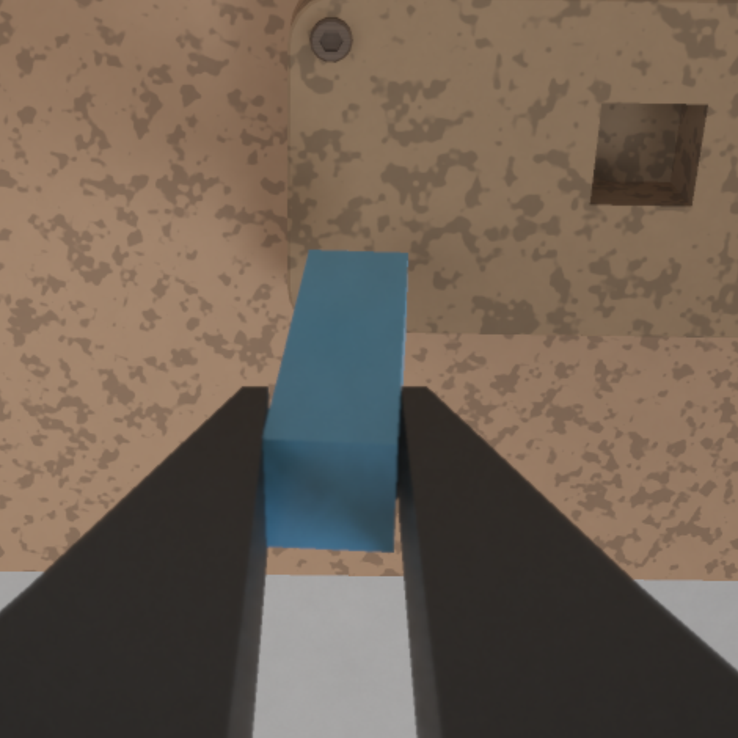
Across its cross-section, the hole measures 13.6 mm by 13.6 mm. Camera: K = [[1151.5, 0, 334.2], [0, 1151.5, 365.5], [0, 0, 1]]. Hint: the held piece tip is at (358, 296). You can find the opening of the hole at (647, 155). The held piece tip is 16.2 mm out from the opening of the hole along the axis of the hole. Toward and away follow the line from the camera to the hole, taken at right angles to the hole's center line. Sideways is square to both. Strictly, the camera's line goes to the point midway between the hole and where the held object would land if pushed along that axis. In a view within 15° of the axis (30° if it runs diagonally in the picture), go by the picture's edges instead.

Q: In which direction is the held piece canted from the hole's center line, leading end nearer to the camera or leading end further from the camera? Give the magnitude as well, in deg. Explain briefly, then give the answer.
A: Leading end at (358, 296)
30 mm back along its center line: (339, 425)
If it were straight, that would be at (363, 412)
The difference has a component of 3.5 px further from the camera
At about 9.0 px/mm, that's 3.5 / 9.0 = 0.4 mm
Its tail end leans asin(0.4 / 30) = 1° that way, so its leading end points nearer to the camera
Final answer: nearer, 1 degree

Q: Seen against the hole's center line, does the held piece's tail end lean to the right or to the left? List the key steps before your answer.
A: Leading end at (358, 296)
30 mm back along its center line: (339, 425)
If it were straight, that would be at (363, 412)
The difference has a component of 27.7 px to the left
At about 9.86 px/mm, that's 27.7 / 9.86 = 2.8 mm
Its tail end leans asin(2.8 / 30) = 5° that way, so its leading end points to the right
Final answer: left

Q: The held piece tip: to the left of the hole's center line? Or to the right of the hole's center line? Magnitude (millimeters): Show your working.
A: Leading end at (358, 296), hole at (647, 155)
Gap along the axis ≈ 16.2 mm
Pushed straight in, it lands at (355, 249)
Its miss has a component of 305.9 px to the left
Scale that way ≈ 7.66 px/mm
Offset = 305.9 / 7.66 = 39.9 mm
Final answer: left, 39.9 mm
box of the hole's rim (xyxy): [589, 102, 708, 206]
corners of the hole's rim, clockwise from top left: (601, 102), (708, 104), (691, 206), (589, 204)
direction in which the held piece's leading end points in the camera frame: [0.08, -0.48, 0.87]
